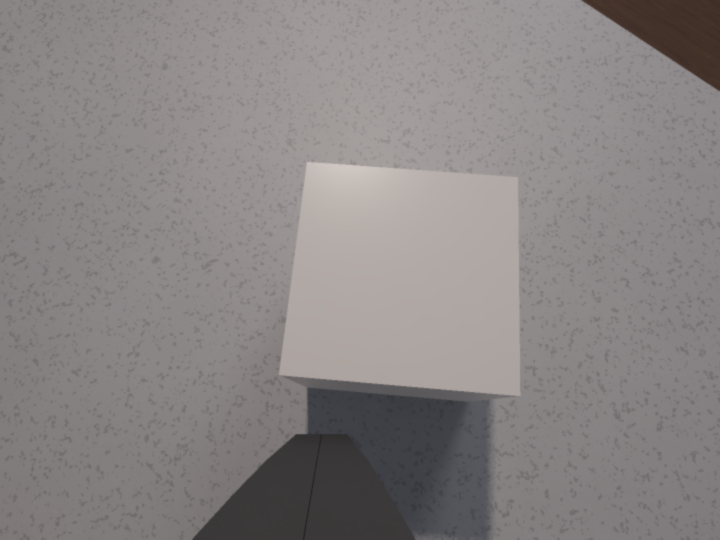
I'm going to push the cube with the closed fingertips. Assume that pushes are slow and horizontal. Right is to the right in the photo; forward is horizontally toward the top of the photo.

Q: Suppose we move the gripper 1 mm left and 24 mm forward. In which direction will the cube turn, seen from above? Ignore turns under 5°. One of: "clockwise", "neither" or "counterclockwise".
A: clockwise

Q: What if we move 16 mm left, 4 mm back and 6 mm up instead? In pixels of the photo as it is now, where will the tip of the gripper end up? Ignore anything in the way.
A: (248, 466)

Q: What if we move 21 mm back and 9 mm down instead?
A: (323, 535)

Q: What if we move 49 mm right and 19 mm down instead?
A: (504, 440)

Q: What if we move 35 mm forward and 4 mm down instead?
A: (326, 304)

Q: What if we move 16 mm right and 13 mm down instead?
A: (388, 441)

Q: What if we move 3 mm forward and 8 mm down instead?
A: (325, 428)
